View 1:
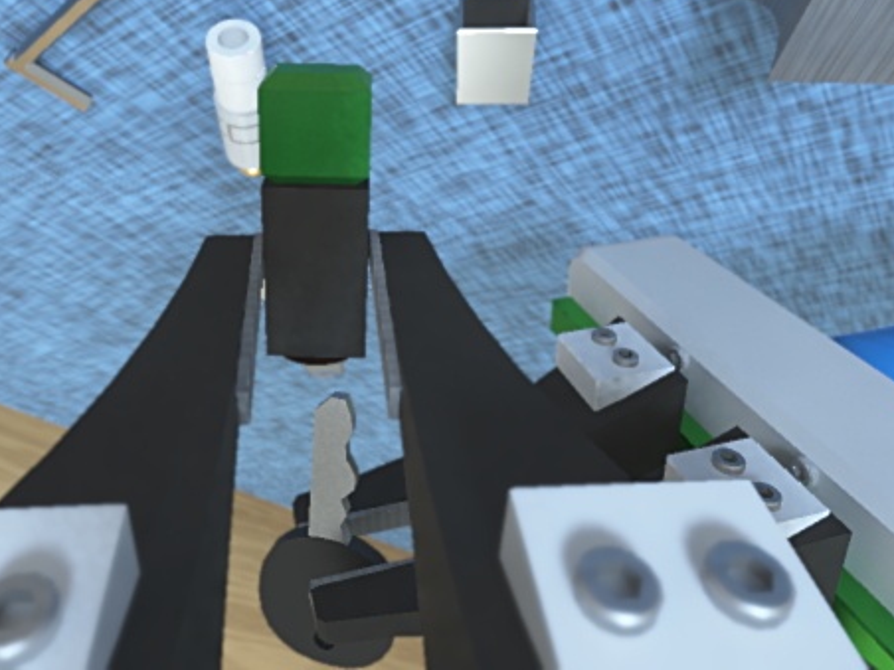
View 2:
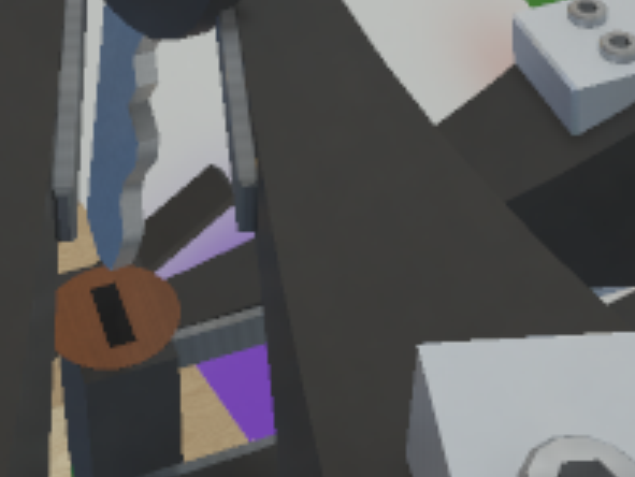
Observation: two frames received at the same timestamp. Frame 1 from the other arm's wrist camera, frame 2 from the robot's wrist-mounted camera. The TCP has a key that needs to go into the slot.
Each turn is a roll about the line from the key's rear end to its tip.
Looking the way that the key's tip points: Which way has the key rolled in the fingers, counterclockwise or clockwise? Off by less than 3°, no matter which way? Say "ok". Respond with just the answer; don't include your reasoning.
counterclockwise
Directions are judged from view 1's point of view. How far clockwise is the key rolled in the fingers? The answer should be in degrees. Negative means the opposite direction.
+31
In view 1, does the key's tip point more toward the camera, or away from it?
toward
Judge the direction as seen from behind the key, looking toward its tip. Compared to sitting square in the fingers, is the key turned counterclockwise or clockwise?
counterclockwise
